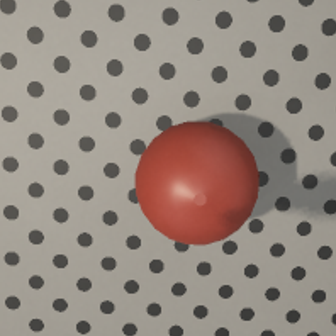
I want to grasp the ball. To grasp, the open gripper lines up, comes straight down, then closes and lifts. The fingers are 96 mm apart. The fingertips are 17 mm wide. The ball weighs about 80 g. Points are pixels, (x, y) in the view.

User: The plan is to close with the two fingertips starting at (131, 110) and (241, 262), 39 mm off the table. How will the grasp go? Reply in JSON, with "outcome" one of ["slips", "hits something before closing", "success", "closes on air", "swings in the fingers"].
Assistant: {"outcome": "success"}
